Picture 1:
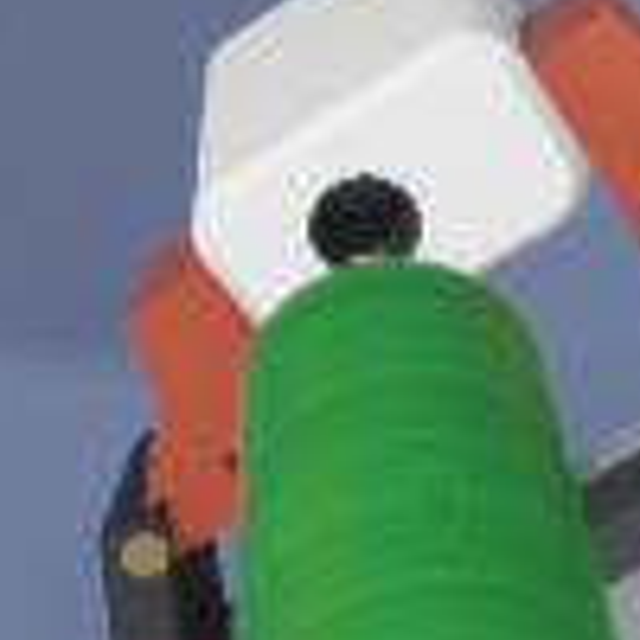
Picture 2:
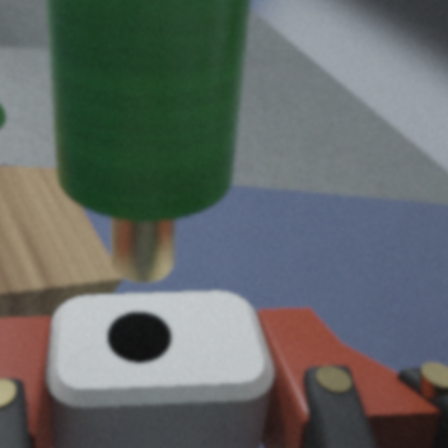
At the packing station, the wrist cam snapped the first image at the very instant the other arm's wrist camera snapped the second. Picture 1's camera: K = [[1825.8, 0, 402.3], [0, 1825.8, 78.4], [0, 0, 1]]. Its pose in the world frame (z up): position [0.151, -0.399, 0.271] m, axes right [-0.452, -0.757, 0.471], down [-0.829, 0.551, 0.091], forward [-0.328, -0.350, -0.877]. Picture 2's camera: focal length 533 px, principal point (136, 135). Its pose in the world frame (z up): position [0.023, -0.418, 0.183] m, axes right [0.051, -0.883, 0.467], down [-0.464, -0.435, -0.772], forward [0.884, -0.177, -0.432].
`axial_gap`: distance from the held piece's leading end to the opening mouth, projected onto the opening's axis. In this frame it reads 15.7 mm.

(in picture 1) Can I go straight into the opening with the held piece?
Yes. It's lined up and straight, so slide it straight in.
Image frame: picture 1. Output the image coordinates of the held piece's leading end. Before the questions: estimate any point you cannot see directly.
(378, 302)
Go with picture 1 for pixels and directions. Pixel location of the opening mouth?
(365, 227)
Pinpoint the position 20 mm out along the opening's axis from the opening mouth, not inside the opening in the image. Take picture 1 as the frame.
(377, 326)
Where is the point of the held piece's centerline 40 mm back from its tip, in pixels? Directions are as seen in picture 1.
(415, 579)
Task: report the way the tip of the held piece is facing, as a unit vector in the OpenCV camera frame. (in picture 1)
[-0.07, -0.33, 0.94]
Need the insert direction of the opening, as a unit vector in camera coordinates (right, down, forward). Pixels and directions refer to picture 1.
[-0.07, -0.33, 0.94]
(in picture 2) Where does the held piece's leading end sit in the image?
(142, 261)
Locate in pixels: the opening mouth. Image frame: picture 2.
(139, 335)
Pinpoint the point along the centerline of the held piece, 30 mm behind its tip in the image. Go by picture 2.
(146, 74)
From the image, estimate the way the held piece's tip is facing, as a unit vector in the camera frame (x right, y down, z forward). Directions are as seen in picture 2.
[-0.01, 0.88, 0.47]
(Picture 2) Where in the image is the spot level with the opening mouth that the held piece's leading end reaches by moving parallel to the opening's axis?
(141, 336)
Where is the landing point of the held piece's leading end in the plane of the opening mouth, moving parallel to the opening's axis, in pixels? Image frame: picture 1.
(369, 226)
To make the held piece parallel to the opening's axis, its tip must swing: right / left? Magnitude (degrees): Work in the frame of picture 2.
0°
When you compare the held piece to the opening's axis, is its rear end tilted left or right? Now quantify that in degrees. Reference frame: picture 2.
0°
